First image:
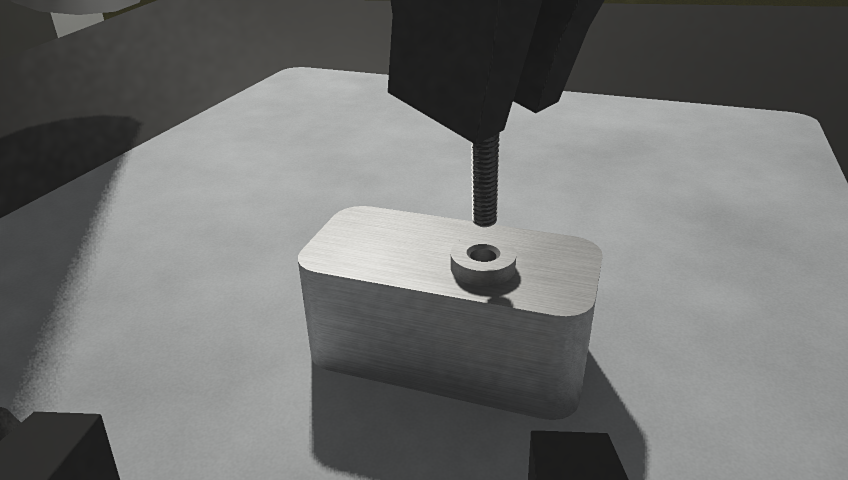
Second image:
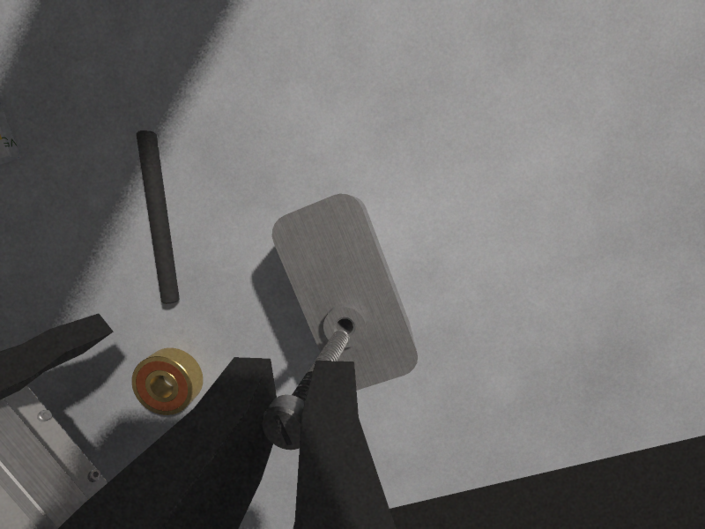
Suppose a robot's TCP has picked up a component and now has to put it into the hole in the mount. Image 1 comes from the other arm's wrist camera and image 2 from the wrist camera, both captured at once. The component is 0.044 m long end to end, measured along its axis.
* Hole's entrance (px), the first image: (483, 252)
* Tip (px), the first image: (484, 219)
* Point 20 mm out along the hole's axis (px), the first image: (486, 177)
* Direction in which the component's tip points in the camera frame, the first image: [0.06, 0.74, 0.67]
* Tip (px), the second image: (341, 337)
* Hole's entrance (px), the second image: (344, 327)
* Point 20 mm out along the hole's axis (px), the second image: (337, 350)
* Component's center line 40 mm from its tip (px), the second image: (291, 417)
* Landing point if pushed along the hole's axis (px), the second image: (344, 327)
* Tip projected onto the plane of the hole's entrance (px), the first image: (483, 252)
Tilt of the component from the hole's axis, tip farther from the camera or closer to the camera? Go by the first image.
Farther
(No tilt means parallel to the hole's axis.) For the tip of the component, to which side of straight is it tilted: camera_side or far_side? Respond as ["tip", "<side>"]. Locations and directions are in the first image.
["tip", "far_side"]
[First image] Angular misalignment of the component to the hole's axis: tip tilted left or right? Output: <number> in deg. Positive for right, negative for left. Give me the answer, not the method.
1
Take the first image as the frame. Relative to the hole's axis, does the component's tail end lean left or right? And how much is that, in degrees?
Left, 1 degree
